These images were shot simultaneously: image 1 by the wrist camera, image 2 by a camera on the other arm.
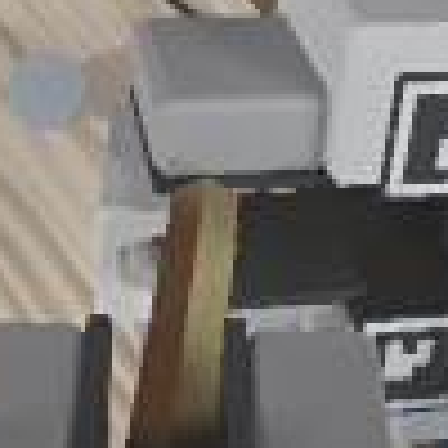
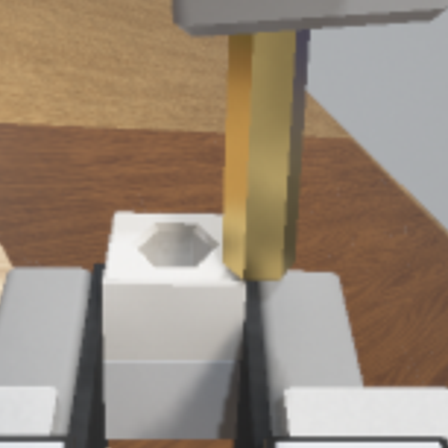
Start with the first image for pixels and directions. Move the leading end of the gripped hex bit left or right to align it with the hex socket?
Left
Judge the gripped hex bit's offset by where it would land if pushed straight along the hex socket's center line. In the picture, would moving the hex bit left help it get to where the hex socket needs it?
Yes
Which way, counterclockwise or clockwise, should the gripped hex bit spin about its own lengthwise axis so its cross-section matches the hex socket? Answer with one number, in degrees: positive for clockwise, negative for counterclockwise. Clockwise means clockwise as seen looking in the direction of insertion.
+1
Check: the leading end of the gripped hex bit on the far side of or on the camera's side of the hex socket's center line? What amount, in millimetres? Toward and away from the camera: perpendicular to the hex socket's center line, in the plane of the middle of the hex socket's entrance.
9 mm to the camera's side
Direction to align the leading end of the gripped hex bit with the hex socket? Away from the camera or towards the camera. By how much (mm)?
9 mm away
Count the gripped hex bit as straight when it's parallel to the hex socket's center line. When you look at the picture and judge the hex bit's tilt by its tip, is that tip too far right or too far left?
The tip is too far right.
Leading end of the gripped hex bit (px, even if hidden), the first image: [205, 205]
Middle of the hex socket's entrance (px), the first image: [158, 269]
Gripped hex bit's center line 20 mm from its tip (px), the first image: [188, 327]
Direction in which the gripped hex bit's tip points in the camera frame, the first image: [0.07, -0.46, 0.89]
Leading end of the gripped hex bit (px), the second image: [258, 266]
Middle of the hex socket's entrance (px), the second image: [175, 244]
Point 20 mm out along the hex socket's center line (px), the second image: [179, 90]
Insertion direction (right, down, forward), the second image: [-0.04, 0.92, 0.39]
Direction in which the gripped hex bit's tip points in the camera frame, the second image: [-0.02, 0.95, 0.31]
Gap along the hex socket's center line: 0 mm
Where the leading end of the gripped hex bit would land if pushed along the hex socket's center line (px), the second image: [258, 269]
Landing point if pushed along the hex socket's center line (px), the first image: [205, 203]
